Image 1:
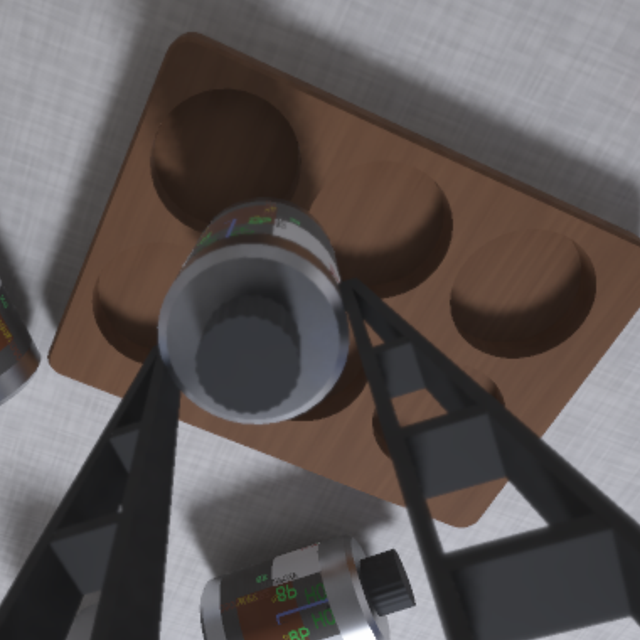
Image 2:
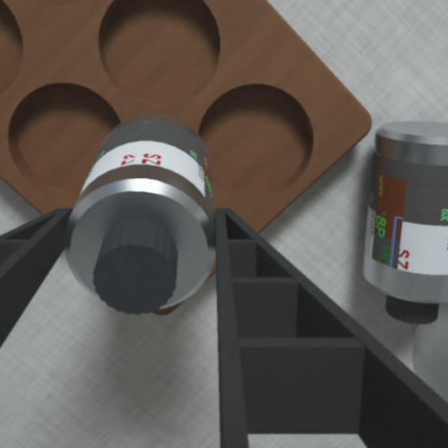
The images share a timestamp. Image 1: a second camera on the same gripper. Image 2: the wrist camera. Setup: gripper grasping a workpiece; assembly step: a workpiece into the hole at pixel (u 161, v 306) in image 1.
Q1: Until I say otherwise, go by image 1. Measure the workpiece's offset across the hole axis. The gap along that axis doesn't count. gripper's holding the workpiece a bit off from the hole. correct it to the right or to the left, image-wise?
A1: to the left
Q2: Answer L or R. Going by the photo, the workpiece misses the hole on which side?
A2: R
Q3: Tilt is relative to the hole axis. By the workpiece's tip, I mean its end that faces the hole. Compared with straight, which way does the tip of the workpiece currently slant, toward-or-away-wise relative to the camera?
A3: Away from the camera
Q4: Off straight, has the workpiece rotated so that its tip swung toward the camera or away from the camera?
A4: Away from the camera
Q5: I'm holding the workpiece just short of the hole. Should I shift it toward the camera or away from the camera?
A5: I should shift it away from the camera.
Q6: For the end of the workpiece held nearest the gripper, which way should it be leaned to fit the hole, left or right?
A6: right
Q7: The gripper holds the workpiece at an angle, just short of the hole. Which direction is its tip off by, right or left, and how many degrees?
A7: Right, 5 degrees
